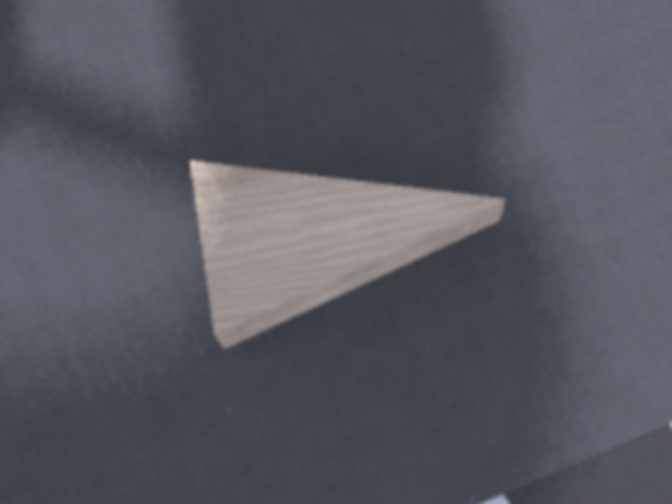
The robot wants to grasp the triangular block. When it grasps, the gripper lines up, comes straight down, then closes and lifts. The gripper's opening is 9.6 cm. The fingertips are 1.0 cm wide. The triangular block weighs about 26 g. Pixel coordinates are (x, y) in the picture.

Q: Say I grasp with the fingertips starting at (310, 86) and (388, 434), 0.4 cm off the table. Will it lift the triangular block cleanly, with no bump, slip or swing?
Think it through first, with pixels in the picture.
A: Way in: clear.
The fingers overlap it by 2.0 cm from their tips.
Width at the pads: 2.6 cm
Once gripped, the pads press on it about 15° from head-on.
Weight: about 26 g
Center of mass: (306, 241), 1.0 cm horizontally from the middle of where it's gripped
The pads can hold that.
Answer: Yes.
